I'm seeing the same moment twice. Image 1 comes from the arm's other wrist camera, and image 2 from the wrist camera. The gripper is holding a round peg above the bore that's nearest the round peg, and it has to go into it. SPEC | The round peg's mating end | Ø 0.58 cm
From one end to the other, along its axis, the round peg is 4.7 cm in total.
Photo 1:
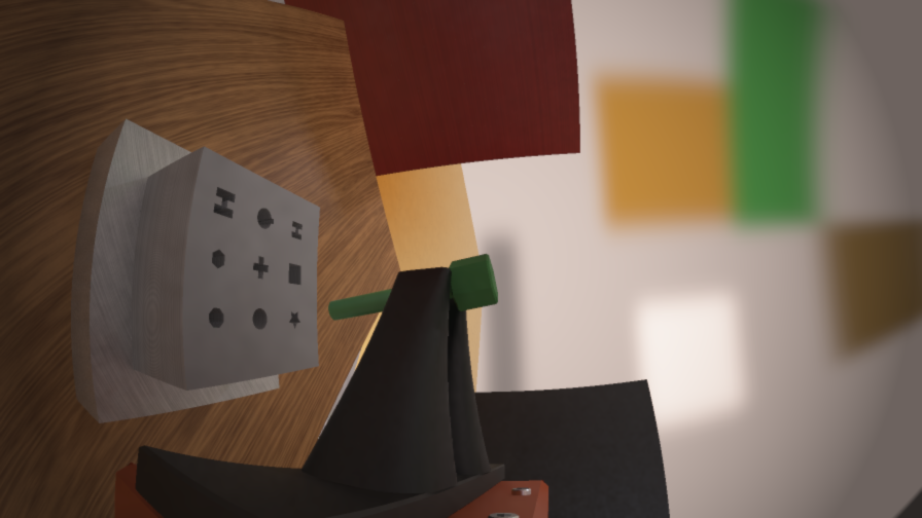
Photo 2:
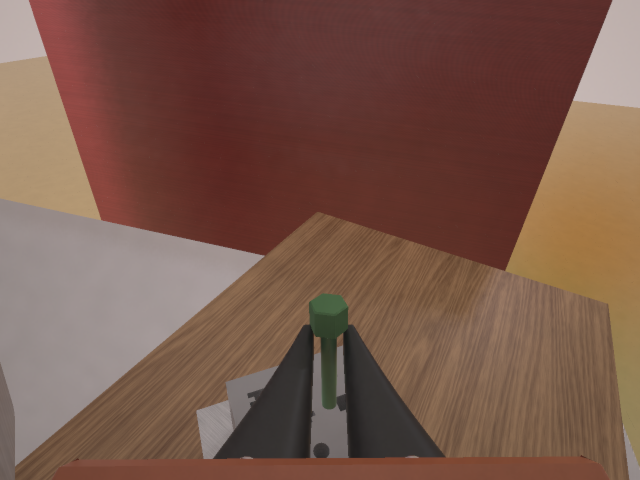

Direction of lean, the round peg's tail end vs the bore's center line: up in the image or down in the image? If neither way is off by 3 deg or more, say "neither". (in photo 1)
up
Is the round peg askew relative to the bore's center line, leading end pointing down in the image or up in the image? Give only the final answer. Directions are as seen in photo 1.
down
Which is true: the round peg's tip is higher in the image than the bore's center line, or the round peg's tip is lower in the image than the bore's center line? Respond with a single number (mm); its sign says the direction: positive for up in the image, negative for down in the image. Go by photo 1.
2.8
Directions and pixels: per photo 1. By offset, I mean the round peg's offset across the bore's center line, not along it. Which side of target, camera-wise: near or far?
Far.
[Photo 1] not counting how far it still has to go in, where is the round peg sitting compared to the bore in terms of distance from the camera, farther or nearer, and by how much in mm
farther, 3.2 mm
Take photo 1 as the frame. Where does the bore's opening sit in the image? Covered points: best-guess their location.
[260, 318]
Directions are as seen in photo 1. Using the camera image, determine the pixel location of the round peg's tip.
[333, 310]
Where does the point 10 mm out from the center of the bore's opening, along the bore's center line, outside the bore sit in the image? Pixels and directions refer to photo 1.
[281, 319]
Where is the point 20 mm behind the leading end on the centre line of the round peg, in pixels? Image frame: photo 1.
[395, 298]
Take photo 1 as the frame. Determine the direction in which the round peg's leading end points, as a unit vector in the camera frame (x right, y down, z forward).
[-0.96, 0.22, 0.16]
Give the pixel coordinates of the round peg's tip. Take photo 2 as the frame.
[329, 403]
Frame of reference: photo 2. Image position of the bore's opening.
[321, 450]
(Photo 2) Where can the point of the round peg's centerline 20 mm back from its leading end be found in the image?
[328, 364]
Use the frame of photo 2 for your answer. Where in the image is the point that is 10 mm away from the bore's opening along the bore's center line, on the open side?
[322, 438]
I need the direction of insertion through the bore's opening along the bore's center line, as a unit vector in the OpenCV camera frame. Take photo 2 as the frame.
[-0.05, 0.83, 0.56]
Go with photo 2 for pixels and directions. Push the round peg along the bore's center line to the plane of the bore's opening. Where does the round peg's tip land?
[325, 441]
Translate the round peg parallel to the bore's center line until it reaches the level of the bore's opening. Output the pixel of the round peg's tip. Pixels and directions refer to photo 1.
[266, 310]
